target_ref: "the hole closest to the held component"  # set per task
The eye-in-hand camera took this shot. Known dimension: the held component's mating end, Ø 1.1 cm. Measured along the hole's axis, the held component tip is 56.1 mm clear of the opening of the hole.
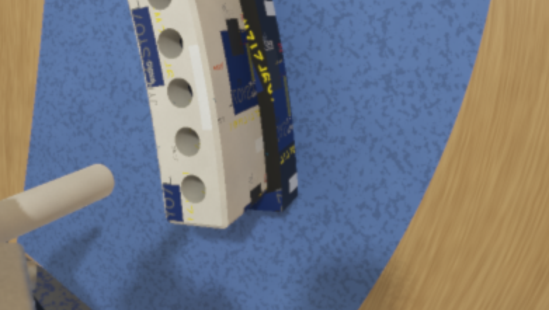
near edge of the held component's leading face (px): [112, 175]
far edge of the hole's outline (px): [176, 146]
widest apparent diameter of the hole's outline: 31 px
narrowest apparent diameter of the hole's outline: 25 px
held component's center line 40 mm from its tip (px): [6, 219]
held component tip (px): [102, 179]
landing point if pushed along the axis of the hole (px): [188, 141]
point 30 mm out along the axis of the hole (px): [146, 160]

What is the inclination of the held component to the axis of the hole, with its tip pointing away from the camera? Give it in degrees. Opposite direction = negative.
0

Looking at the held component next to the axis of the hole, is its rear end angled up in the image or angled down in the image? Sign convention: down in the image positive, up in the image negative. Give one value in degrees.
0

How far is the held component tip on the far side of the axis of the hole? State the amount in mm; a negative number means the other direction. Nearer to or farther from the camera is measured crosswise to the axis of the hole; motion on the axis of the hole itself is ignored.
-0.7
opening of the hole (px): [187, 141]
